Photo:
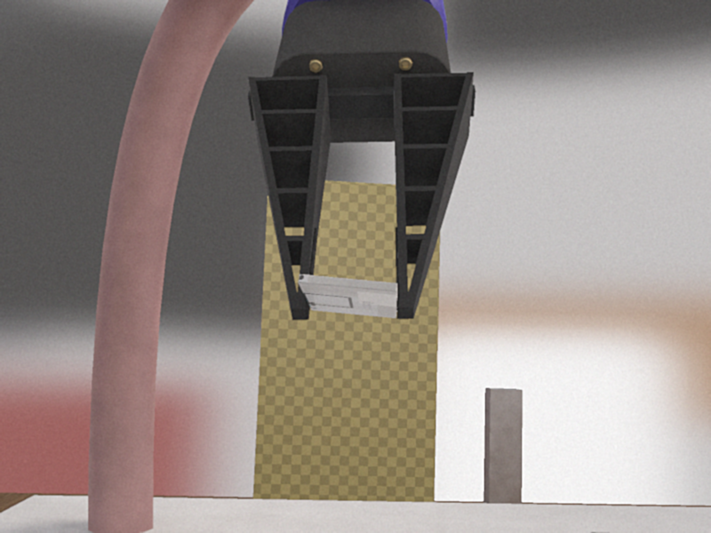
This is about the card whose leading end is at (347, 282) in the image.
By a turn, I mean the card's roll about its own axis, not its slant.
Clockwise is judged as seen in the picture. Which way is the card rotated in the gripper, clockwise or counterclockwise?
Clockwise

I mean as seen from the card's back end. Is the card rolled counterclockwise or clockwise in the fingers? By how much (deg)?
6° counterclockwise

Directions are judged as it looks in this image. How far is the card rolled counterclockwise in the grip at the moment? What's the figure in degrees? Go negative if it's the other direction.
-6
